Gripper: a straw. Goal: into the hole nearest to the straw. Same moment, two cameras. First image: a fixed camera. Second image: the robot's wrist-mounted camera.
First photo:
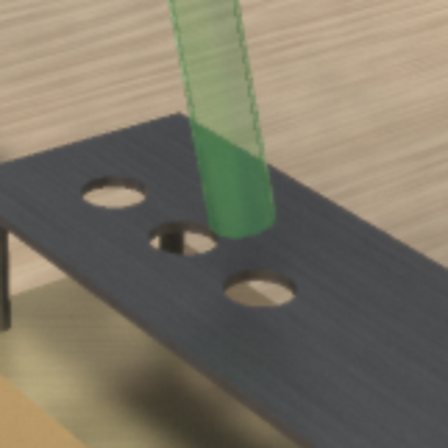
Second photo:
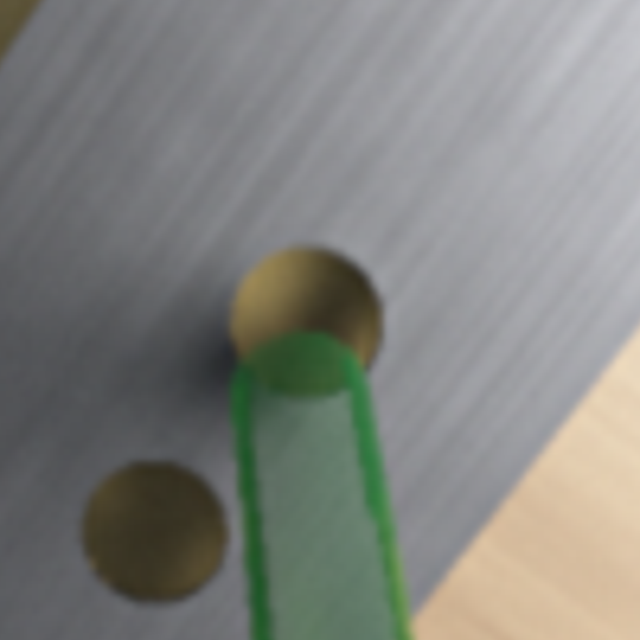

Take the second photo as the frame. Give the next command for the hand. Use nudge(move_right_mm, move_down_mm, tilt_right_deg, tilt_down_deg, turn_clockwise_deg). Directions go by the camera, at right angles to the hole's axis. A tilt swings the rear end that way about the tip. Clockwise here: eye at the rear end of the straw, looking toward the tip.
nudge(1.0, -3.4, -1, -11, 0)
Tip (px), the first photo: (243, 221)
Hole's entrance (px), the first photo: (259, 287)
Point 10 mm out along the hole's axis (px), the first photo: (262, 233)
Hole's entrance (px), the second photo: (308, 323)
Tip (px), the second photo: (300, 398)
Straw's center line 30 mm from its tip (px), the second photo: (324, 582)
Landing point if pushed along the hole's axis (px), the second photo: (295, 368)
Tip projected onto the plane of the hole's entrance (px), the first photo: (240, 281)
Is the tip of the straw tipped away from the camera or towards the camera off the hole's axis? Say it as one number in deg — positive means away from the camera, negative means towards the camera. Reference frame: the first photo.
-1
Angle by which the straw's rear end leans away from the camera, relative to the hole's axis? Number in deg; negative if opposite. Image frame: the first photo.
1
